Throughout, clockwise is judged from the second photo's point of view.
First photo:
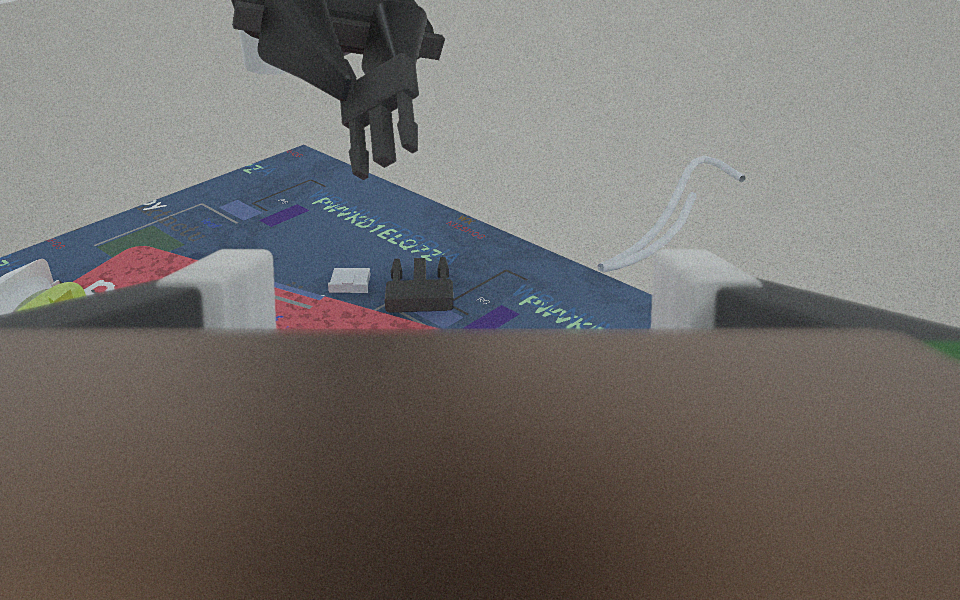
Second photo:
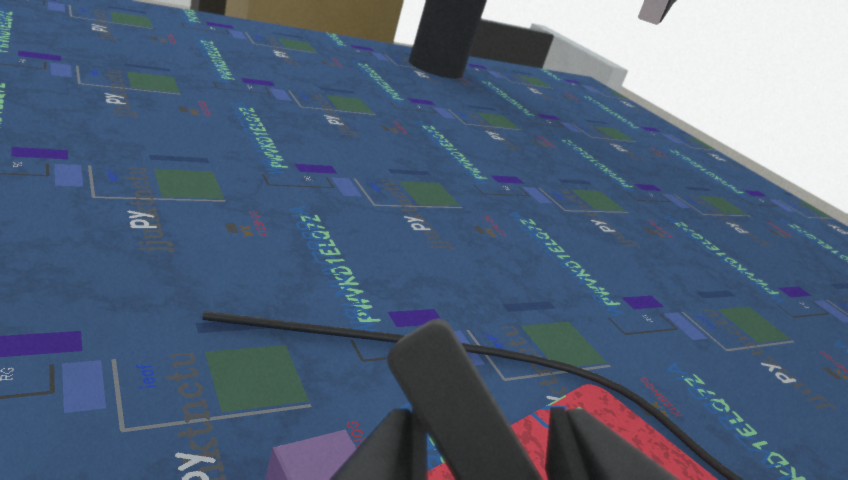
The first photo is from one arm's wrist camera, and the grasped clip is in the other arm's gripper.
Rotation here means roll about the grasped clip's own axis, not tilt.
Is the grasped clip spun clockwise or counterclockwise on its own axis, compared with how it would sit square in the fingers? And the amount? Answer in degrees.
31° counterclockwise
